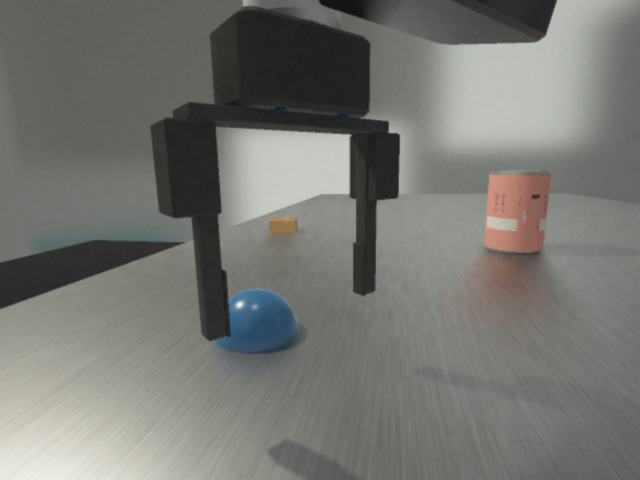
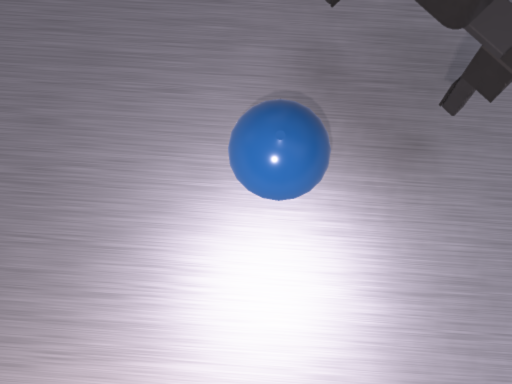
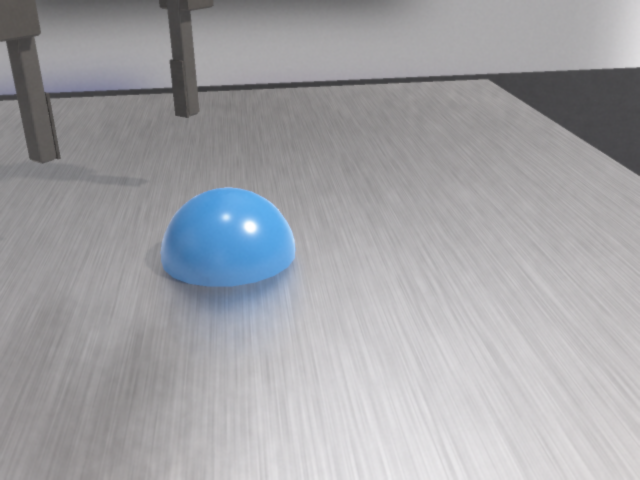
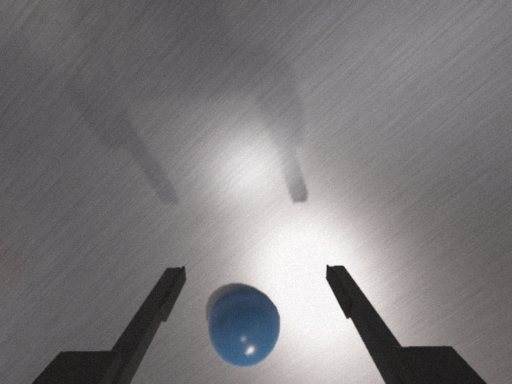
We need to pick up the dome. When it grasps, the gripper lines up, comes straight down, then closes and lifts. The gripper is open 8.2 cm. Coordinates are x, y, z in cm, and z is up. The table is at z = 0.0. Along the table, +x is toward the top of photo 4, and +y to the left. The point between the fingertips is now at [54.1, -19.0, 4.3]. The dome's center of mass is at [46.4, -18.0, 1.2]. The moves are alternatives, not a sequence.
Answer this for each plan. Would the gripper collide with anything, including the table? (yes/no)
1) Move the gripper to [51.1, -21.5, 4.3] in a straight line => no
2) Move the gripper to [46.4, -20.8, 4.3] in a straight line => no
